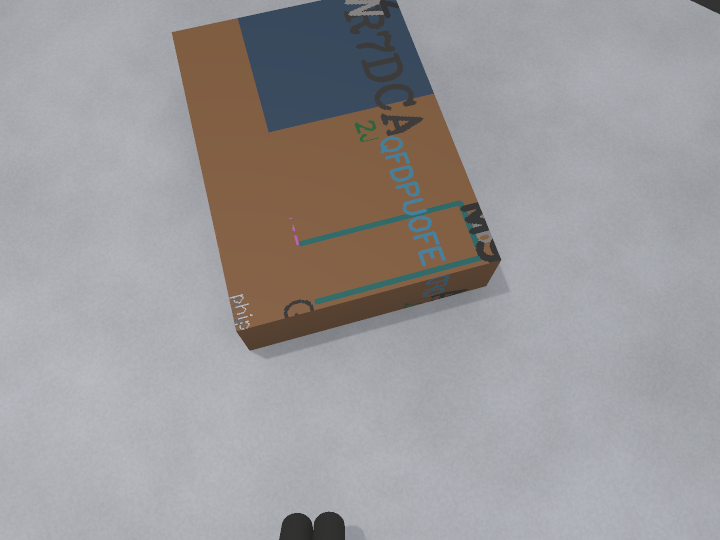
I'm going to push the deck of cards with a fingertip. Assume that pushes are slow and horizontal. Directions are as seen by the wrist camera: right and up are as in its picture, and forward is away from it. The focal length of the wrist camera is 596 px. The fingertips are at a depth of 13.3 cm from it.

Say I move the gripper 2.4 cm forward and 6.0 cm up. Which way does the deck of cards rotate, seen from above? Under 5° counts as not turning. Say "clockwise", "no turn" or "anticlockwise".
no turn

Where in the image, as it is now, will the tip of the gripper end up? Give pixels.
(319, 259)

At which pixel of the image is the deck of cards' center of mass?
(324, 155)

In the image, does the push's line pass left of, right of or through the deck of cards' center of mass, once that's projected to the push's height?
Through it
